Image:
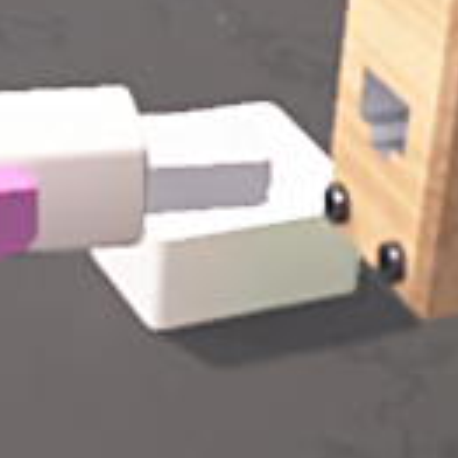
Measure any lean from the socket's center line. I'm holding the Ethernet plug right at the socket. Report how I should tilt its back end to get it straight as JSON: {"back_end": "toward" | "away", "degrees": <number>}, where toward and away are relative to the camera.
{"back_end": "toward", "degrees": 10.9}

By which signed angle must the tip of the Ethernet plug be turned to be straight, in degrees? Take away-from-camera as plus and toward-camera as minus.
+10.9°

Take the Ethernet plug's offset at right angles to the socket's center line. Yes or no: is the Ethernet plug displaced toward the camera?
No

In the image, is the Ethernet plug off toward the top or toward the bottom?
Bottom

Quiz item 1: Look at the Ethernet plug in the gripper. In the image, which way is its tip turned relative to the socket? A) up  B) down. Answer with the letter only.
B
